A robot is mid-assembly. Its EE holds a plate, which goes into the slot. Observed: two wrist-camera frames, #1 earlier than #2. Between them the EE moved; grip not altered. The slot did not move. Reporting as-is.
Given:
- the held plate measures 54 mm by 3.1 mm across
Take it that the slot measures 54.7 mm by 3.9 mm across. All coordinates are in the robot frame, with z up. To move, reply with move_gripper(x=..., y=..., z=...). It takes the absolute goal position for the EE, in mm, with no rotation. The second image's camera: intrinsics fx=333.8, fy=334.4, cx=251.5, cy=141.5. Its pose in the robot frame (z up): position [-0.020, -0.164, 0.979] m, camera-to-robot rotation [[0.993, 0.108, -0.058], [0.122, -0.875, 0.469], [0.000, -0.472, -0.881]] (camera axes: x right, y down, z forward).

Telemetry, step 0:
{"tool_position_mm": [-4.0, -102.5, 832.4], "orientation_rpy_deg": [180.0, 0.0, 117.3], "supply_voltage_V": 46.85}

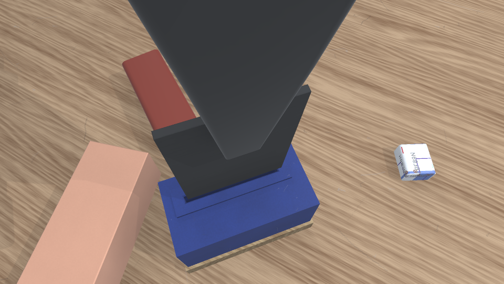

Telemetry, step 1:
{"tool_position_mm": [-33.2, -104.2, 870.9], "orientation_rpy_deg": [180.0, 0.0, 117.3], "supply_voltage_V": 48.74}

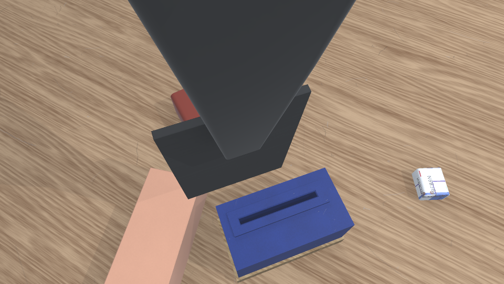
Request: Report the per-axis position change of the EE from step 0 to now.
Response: [-29.2, -1.7, 38.5]
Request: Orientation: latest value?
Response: [180.0, 0.0, 117.3]
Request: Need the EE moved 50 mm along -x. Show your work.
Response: Now at [-33.2, -104.2, 870.9]
Move by [-50.0, 0.0, 0.0]
x: -33.2 - 50.0 = -83.2
y: -104.2 + 0.0 = -104.2
z: 870.9 + 0.0 = 870.9
Answer: move_gripper(x=-83.2, y=-104.2, z=870.9)
